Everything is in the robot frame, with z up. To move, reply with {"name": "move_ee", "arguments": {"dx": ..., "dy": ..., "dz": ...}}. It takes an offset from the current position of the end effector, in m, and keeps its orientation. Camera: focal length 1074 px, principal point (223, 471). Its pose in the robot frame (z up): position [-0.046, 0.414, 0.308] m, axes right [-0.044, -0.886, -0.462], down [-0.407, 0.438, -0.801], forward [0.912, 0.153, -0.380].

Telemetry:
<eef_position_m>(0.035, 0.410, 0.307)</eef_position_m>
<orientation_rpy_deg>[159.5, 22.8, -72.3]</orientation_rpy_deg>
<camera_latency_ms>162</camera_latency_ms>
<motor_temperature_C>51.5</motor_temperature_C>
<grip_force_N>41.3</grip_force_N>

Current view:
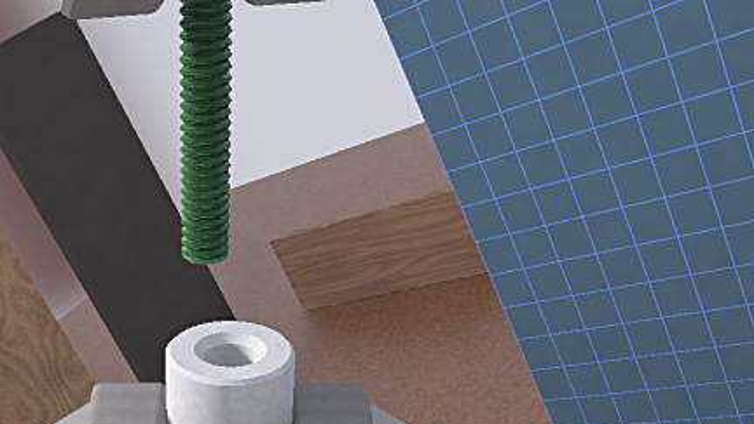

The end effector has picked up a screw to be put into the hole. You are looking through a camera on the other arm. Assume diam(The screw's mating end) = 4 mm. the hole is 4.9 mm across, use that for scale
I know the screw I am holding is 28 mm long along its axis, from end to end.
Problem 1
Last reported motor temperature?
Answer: 51.5 C
